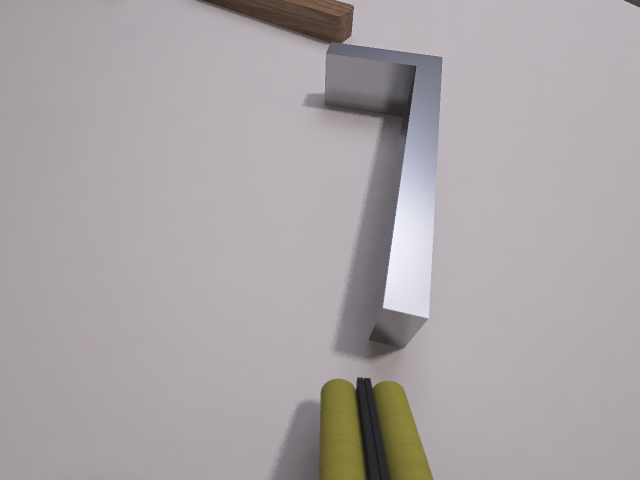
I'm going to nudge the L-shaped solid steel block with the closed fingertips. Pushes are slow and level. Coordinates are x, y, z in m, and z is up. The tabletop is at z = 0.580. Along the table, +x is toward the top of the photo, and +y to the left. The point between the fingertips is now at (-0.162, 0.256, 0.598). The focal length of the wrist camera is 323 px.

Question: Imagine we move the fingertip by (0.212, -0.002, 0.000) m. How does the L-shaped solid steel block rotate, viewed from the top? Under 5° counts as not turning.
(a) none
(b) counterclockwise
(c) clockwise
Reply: c

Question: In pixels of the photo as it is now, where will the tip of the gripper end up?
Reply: (343, 59)

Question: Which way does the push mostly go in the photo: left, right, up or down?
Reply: up

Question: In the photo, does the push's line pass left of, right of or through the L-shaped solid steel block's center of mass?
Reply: Left of it

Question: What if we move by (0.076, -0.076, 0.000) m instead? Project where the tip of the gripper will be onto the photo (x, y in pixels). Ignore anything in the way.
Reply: (514, 213)

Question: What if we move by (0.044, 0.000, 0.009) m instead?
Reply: (356, 261)

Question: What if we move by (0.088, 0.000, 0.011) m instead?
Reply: (351, 175)
